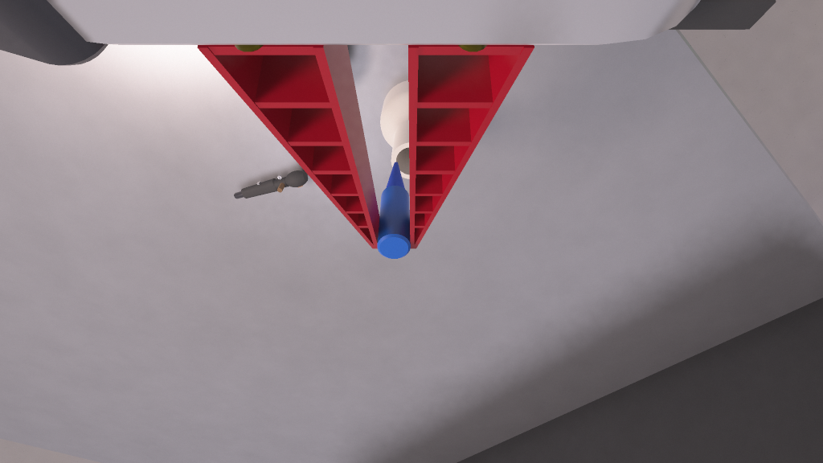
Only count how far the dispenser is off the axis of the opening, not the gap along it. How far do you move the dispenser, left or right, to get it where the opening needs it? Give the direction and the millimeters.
9 mm right
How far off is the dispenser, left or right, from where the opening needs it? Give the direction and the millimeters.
9 mm left
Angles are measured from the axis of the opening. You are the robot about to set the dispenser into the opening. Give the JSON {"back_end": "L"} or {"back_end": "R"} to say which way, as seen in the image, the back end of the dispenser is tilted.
{"back_end": "R"}
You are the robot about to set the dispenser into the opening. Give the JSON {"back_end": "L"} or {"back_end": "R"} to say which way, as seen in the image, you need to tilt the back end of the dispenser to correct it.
{"back_end": "L"}
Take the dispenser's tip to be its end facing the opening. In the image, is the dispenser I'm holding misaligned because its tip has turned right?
No
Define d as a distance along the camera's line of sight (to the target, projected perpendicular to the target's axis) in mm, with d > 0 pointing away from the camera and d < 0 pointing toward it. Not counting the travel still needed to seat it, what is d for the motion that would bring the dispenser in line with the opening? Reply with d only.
4
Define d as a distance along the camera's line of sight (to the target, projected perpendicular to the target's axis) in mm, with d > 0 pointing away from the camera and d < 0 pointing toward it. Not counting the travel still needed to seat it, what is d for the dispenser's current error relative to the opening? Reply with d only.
-4
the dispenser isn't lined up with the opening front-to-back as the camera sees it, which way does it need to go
back, away from the camera
